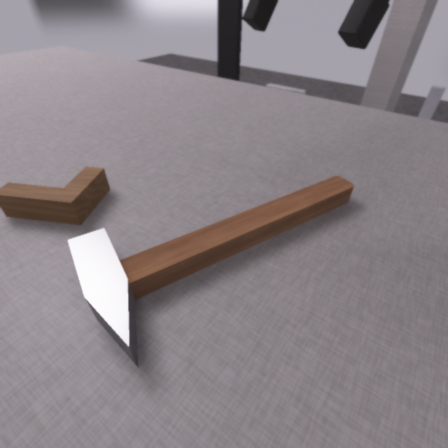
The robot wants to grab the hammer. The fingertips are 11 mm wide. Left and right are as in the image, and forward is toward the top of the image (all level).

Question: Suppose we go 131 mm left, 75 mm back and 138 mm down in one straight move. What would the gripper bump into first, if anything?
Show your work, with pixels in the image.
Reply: Path of the gripper's tip: (295, 32) to (85, 290)
Height above the table: 146 mm to 8 mm
After 175 mm, a finger hits the hammer at (102, 228).
Answer: The hammer
